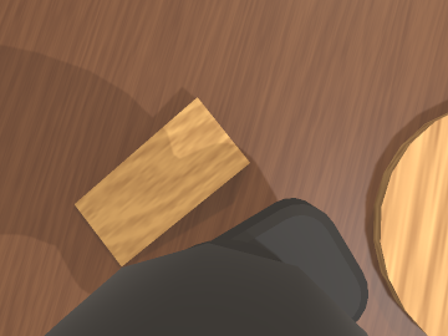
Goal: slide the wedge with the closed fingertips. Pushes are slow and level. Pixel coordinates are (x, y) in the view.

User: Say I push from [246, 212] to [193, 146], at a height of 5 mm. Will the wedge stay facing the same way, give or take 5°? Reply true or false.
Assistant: false
